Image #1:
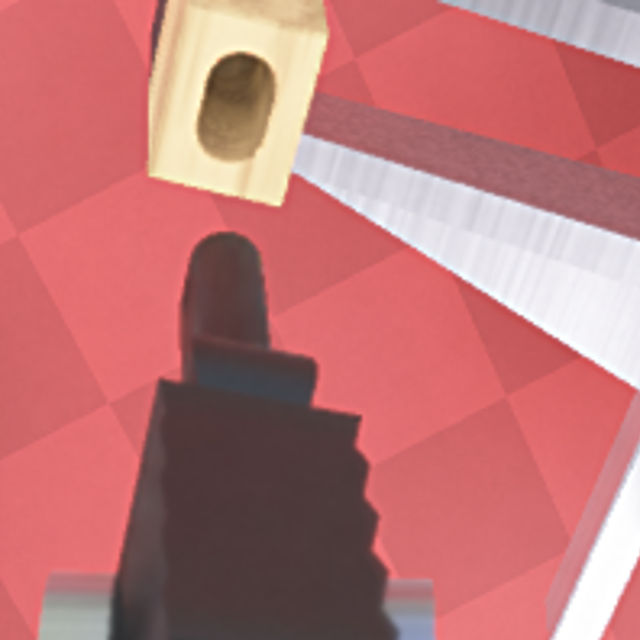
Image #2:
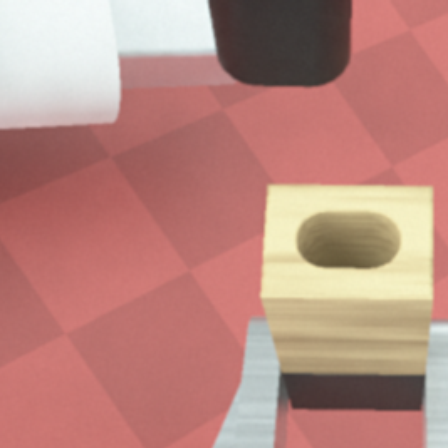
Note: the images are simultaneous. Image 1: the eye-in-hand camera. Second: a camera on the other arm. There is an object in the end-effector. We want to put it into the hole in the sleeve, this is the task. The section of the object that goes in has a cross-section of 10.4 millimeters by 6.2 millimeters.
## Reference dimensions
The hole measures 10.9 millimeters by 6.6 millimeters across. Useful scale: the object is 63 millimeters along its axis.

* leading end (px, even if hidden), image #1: [220, 285]
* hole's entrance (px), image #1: [236, 108]
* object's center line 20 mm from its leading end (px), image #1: [228, 403]
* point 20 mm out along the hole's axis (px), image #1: [241, 206]
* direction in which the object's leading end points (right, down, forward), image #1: [-0.08, -0.64, 0.76]
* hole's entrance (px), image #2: [348, 238]
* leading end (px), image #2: [284, 55]
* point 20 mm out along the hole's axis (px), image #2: [340, 122]
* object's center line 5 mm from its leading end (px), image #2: [280, 10]
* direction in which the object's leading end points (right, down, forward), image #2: [-0.05, 0.33, 0.94]
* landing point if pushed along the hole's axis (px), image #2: [309, 229]
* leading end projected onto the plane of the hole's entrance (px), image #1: [214, 146]
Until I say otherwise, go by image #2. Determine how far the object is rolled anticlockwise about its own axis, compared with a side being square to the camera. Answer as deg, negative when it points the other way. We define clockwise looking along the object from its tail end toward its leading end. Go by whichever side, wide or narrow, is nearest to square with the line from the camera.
-5
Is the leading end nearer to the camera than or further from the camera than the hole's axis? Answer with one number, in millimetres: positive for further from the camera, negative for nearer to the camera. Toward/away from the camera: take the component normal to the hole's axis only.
+1.6
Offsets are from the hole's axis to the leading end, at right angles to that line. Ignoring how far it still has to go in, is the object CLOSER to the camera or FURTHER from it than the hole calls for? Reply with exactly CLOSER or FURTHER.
FURTHER
